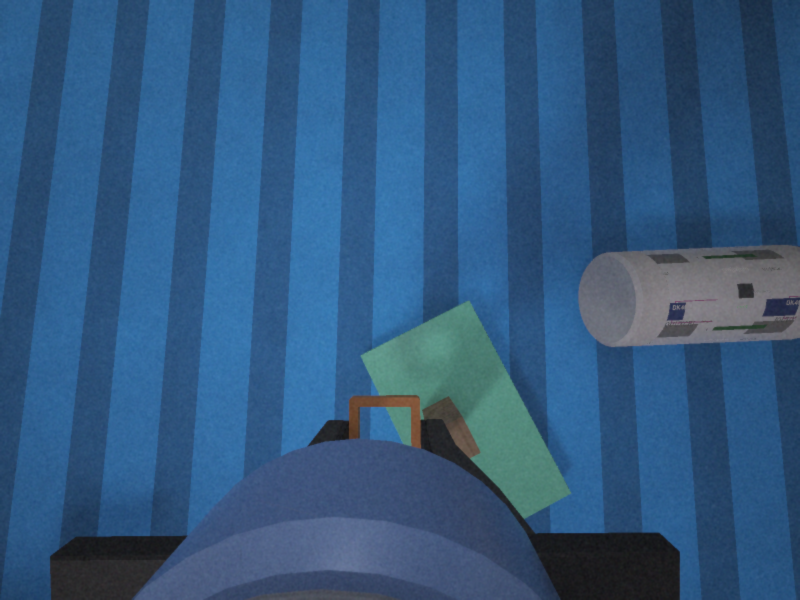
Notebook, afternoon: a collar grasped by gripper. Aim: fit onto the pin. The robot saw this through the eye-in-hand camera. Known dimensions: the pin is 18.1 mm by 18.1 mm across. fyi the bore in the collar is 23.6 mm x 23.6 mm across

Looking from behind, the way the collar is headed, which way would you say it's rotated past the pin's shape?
Clockwise.
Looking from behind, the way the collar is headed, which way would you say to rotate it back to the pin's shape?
Counterclockwise.
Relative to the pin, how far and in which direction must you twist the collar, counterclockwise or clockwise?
Twist it 26° counterclockwise.
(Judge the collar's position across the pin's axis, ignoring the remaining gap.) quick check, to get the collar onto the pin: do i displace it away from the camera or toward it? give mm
away from the camera, 10.6 mm
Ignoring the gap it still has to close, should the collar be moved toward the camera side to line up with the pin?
No
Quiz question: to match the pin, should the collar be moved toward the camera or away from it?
Away from it
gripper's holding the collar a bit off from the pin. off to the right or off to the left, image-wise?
to the left
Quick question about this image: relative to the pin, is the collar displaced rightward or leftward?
It's displaced leftward.
